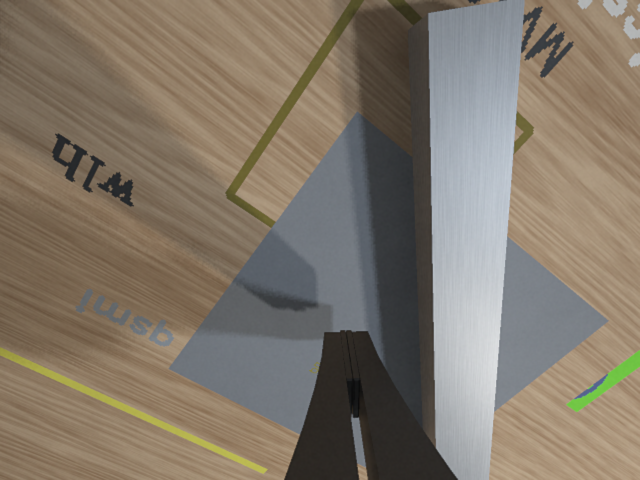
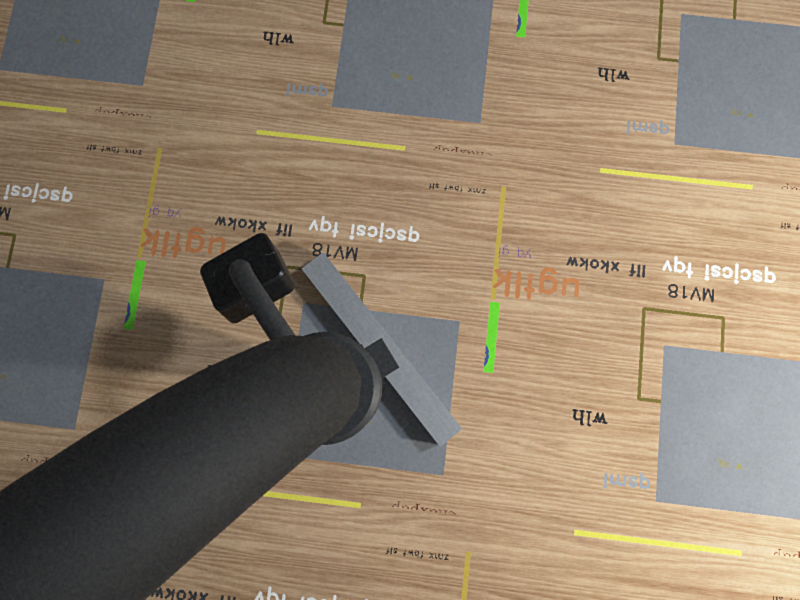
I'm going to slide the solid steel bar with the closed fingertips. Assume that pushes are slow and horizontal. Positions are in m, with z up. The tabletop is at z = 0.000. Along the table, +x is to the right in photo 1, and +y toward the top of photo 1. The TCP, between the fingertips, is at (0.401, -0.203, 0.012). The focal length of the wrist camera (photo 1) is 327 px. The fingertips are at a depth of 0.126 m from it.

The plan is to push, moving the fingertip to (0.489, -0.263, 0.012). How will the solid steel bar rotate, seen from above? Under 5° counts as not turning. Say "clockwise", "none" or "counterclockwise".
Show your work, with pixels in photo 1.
The push goes from (345, 347) to (532, 450).
In photo 1, it goes mostly right.
The center of mass is at (456, 308). Projected to the push's height, it's at (459, 312).
The push's line passes below the center of mass.
Pushing right, below the center of mass, turns it counterclockwise.
Answer: counterclockwise
